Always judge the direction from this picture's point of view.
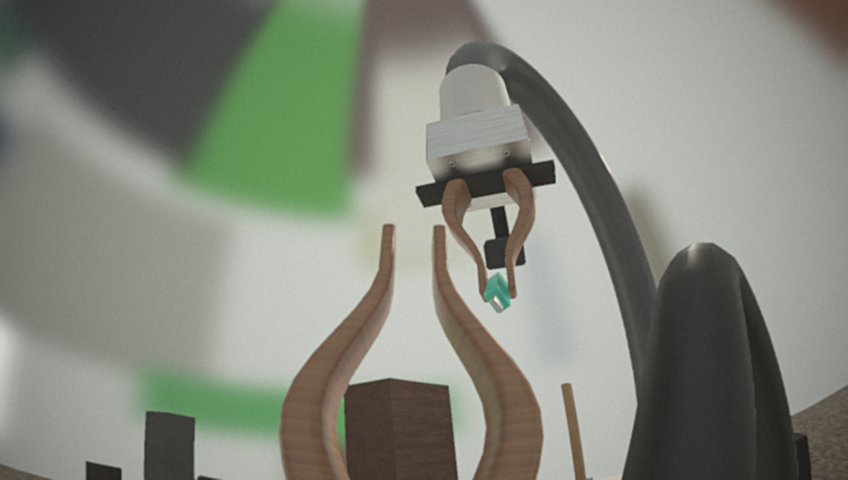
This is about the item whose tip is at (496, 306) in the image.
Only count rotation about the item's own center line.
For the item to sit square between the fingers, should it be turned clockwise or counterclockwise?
Clockwise

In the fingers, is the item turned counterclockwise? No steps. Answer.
Yes
